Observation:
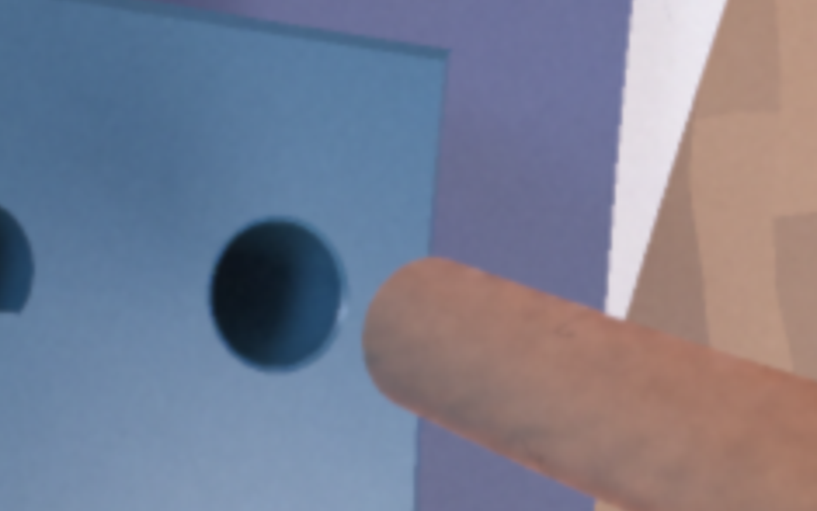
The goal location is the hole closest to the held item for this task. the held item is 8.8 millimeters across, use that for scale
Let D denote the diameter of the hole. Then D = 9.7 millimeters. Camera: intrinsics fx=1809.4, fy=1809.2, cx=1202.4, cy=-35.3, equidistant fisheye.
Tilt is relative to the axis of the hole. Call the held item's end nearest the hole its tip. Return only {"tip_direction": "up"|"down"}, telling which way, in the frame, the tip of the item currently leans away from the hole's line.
{"tip_direction": "up"}

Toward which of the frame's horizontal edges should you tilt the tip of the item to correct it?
Toward the bottom edge

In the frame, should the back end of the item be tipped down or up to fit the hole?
up

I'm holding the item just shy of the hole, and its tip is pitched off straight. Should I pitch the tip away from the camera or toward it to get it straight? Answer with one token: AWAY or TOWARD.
AWAY
